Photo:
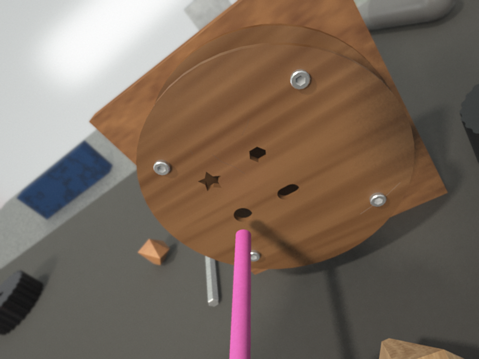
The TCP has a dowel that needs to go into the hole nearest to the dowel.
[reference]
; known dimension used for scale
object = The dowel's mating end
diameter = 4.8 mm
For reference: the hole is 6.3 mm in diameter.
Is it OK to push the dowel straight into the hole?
Yes. It's lined up and straight, so push it straight in.
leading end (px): (243, 234)
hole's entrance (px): (243, 215)
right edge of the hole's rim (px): (252, 215)
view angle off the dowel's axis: 46 degrees
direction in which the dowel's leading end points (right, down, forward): [0.03, -0.61, 0.79]
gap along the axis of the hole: 8.6 mm
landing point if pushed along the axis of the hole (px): (244, 215)
